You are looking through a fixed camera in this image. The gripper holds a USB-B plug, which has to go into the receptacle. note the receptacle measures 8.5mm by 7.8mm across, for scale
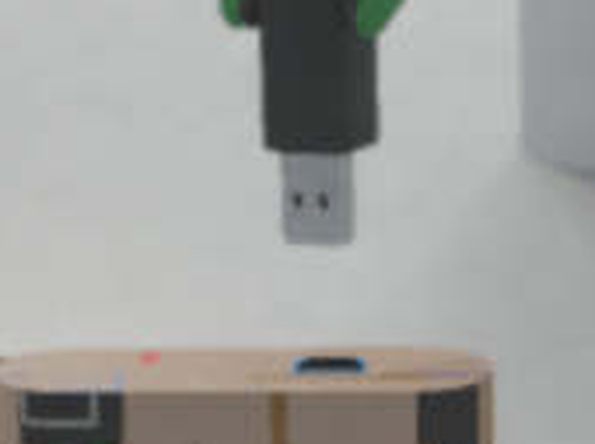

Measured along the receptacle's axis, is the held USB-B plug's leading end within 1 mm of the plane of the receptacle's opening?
no
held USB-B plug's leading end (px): [323, 240]
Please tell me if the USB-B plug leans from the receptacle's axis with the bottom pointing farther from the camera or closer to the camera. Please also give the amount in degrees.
2° closer
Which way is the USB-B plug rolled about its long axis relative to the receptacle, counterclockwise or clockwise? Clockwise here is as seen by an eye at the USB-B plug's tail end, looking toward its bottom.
clockwise
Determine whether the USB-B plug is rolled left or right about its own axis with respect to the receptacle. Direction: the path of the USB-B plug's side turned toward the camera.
left
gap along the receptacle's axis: 1.76 cm
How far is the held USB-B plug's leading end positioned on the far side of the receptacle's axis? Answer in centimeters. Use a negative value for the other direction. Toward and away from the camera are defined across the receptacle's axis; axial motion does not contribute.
-0.56
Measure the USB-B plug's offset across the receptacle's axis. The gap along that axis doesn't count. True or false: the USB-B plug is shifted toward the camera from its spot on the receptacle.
True
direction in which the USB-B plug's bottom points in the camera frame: [0.04, 0.99, 0.10]
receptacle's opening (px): [330, 365]
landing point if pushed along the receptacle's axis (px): [327, 376]
